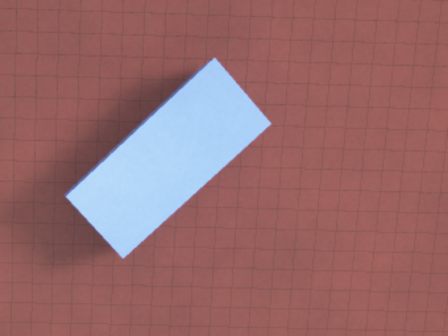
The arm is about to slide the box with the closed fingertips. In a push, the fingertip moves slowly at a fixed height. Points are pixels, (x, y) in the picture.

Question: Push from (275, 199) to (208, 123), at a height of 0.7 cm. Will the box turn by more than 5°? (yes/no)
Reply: yes
